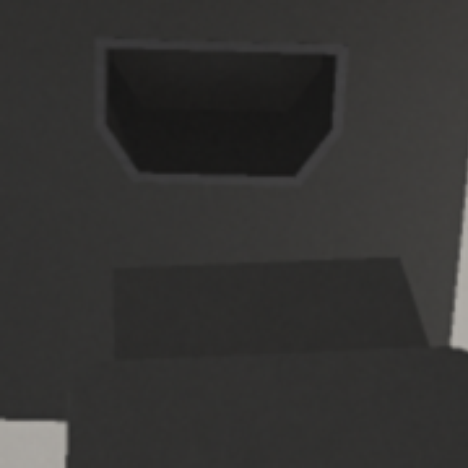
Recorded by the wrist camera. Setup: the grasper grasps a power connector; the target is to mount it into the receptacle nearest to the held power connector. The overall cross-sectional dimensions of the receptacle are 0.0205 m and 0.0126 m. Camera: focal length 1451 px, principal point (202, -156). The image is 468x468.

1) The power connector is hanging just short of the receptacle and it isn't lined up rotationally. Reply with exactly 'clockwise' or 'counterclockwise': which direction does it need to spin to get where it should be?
clockwise
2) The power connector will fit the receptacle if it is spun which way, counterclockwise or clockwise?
clockwise
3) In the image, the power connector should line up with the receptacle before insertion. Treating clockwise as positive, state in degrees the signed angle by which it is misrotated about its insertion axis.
-1.8°
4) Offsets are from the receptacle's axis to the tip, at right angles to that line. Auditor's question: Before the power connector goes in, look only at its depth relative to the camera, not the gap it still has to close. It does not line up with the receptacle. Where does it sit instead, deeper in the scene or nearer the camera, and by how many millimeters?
Deeper in the scene, 0.8 mm
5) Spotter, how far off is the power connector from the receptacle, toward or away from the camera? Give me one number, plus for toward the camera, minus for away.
-0.8 mm
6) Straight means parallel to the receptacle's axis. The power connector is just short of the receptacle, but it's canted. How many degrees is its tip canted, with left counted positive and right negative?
+3.9°
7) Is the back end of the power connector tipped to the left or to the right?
right
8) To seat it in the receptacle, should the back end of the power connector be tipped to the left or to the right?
left
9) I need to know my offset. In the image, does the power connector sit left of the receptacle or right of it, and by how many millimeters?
Right of it, 2.2 mm
